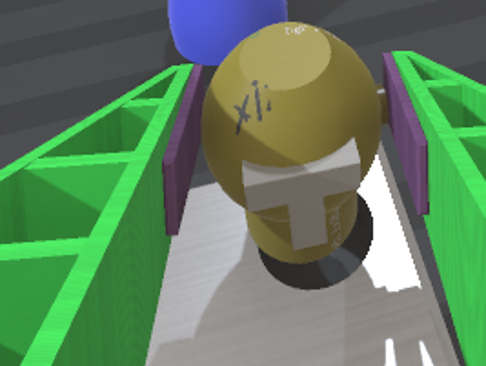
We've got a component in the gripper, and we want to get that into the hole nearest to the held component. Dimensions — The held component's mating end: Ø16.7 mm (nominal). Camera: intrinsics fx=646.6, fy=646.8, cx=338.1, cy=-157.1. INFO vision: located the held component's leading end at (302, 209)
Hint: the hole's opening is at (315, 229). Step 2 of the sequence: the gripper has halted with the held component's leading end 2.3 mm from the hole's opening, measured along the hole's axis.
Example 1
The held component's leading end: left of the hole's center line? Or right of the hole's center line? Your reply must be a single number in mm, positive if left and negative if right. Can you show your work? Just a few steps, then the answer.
Tip at (302, 209), hole at (315, 229)
Gap along the axis ≈ 2.3 mm
Pushed straight in, it lands at (304, 219)
Its miss has a component of 9.6 px left
Scale that way ≈ 6.74 px/mm
Offset = 9.6 / 6.74 = 1.4 mm
Answer: 1.4
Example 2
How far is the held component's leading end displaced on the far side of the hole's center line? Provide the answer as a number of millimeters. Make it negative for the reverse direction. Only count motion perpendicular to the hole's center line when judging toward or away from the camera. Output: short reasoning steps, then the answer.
Tip at (302, 209), hole at (315, 229)
Gap along the axis ≈ 2.3 mm
Pushed straight in, it lands at (304, 219)
Its miss has a component of 12.6 px away from the camera
Scale that way ≈ 6.12 px/mm
Offset = 12.6 / 6.12 = 2.1 mm
Answer: 2.1
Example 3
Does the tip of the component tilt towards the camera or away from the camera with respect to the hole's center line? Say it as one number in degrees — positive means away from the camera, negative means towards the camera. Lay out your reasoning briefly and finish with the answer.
If it were straight, the component would be seen about 38° from end-on
It's seen about 34° from end-on
Its back end leans 38 - 34 = 4° towards the camera, so its tip points away from the camera
Answer: 4
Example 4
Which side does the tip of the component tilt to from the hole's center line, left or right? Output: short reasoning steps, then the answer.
Tip at (302, 209)
30 mm back along its center line: (285, 61)
If it were straight, that would be at (274, 52)
The difference has a component of 9.6 px right
At about 7.74 px/mm, that's 9.6 / 7.74 = 1.2 mm
Its back end leans asin(1.2 / 30) = 2° that way, so its tip points left
Answer: Left
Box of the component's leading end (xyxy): [249, 162, 354, 263]
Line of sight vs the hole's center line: 36°
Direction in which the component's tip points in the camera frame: [0.05, 0.89, 0.45]
